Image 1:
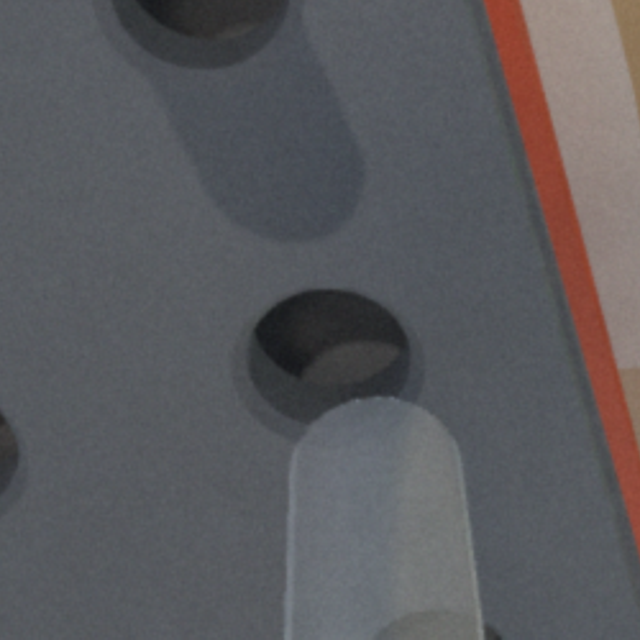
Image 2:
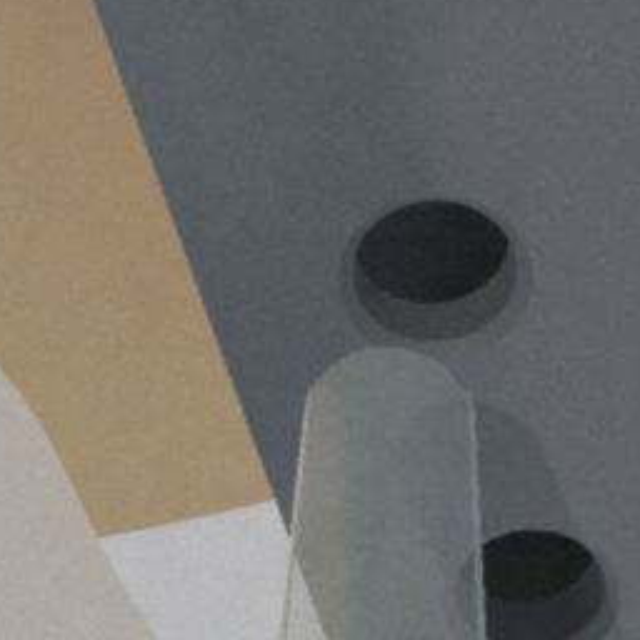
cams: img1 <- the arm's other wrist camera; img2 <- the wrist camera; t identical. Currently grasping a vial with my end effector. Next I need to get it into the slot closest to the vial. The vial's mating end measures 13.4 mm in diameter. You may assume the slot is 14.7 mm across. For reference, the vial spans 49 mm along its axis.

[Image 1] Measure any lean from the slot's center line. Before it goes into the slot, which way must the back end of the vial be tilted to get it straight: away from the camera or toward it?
The back end must be tilted 2° away from the camera.
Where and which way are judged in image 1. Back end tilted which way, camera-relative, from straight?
Toward the camera.
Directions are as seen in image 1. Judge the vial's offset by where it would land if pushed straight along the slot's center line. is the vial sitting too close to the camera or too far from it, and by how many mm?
too close to the camera, 2.4 mm
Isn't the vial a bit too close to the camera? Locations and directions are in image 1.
Yes
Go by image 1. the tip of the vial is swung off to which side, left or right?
left
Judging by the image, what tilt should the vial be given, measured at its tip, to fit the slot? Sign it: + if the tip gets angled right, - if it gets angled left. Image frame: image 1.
3°
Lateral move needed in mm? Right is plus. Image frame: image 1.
-4.3 mm
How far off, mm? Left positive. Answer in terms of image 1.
-4.3 mm
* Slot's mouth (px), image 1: (328, 367)
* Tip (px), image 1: (375, 462)
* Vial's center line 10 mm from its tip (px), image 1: (380, 555)
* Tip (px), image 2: (389, 409)
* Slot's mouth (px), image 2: (435, 280)
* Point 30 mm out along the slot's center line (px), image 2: (459, 529)
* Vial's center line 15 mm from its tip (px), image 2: (385, 554)
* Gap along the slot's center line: 14.6 mm
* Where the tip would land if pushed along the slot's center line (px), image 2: (385, 301)
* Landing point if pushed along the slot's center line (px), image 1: (377, 346)
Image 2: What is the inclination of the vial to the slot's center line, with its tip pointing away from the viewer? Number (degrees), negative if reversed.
-1
